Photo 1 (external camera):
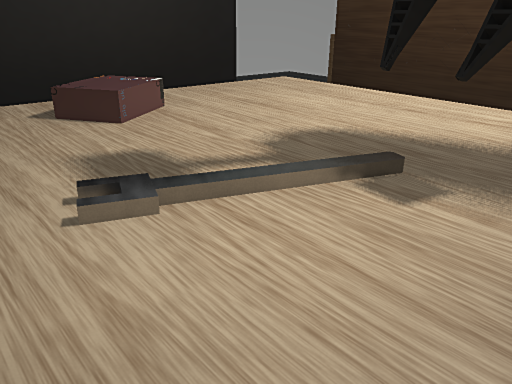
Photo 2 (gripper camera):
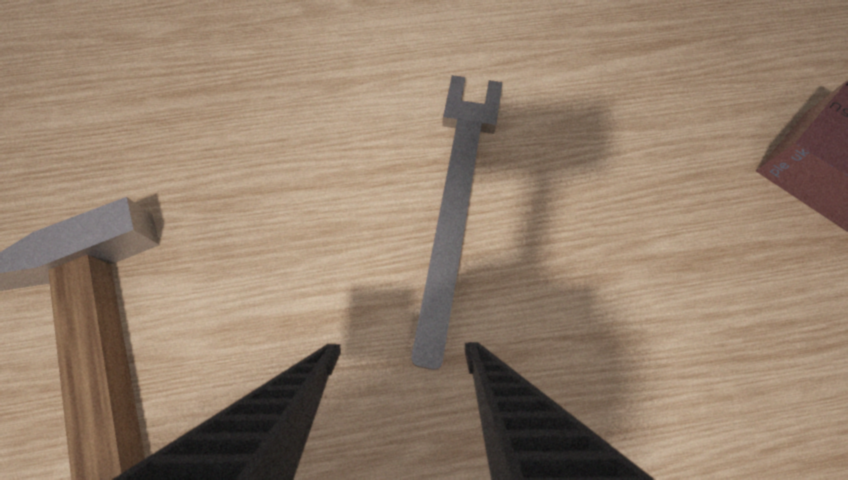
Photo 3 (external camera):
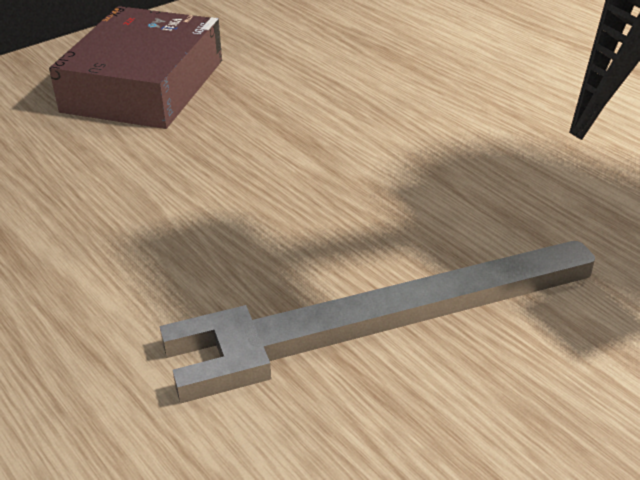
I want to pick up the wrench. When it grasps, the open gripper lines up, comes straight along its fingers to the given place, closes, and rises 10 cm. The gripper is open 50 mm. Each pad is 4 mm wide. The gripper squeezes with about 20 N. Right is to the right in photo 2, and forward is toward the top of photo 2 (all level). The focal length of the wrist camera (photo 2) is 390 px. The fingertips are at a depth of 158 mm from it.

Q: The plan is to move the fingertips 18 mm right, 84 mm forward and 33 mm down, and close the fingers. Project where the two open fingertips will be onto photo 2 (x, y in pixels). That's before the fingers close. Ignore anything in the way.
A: [396, 203] and [485, 202]

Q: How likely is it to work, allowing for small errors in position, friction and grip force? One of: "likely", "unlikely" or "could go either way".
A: unlikely
